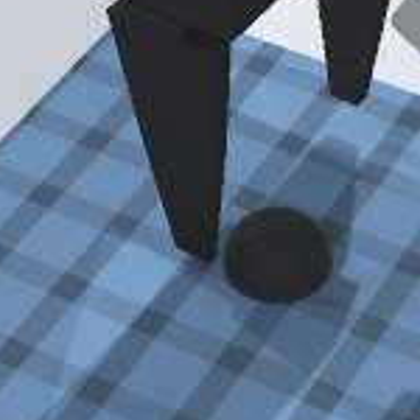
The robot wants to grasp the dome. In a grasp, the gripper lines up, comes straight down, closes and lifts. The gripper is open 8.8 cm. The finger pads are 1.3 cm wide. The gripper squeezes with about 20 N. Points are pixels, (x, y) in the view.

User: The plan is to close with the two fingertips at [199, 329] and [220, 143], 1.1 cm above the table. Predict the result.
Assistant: The fingers miss it, and close on air.
